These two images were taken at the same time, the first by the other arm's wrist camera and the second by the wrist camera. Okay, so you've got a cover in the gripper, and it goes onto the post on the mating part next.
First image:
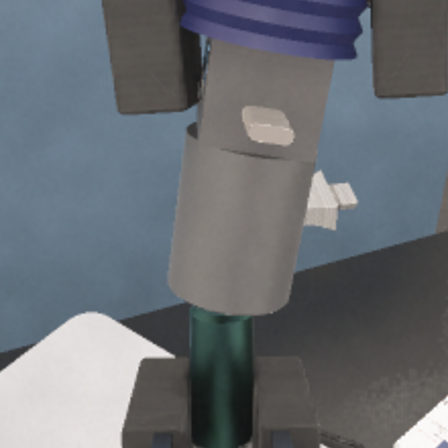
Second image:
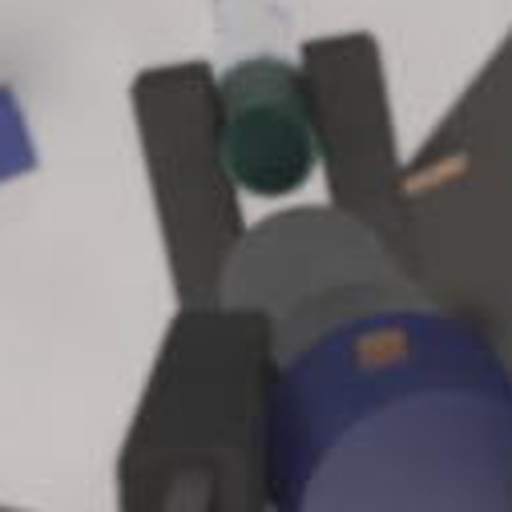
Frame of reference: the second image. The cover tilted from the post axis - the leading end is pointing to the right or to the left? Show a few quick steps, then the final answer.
Leading end at x=304, y=282
50 mm back along its center line: x=427, y=501
If it were straight, that would be at x=336, y=489
The difference has a component of 89.1 px to the right
At about 12.0 px/mm, that's 89.1 / 12.0 = 7.4 mm
Its back end leans asin(7.4 / 50) = 9° that way, so its leading end points to the left
=> Left

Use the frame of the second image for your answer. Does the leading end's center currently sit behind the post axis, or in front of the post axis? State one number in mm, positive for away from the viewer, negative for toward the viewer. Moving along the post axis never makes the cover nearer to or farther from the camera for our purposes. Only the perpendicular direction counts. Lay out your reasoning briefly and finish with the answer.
The second image: leading end at x=304, y=282, post at x=270, y=154
The first image: leading end at x=228, y=288, post at x=221, y=305
Let g be the gap along the axis, d the offset away from the second image's camera, and s the offset to the right in the second image
s ≈ 1.9 mm
In the second image it looks 14.5 mm out along the axis: 0.27 g + 0.96 d - 0.02 s = 14.5
In the first image it looks 2.6 mm out along the axis: 0.93 g - 0.37 d - 0.02 s = 2.6
Solving: g = 8.0 mm, d = 12.9 mm
=> 12.9

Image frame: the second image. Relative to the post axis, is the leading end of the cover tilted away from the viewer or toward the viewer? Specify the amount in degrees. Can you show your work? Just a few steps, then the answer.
Leading end at x=304, y=282
50 mm back along its center line: x=427, y=501
If it were straight, that would be at x=336, y=489
The difference has a component of 30.0 px away from the viewer
At about 10.62 px/mm, that's 30.0 / 10.62 = 2.8 mm
Its back end leans asin(2.8 / 50) = 3° that way, so its leading end points toward the viewer
=> 3 degrees toward

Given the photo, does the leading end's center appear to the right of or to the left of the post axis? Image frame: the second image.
Right
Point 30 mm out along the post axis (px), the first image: x=221, y=128
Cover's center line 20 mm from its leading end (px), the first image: x=248, y=162
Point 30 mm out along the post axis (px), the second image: x=280, y=239
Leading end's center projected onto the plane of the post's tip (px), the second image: x=301, y=258
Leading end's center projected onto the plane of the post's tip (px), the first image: x=228, y=335

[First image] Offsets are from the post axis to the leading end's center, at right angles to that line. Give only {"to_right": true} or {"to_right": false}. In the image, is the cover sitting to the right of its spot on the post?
{"to_right": true}
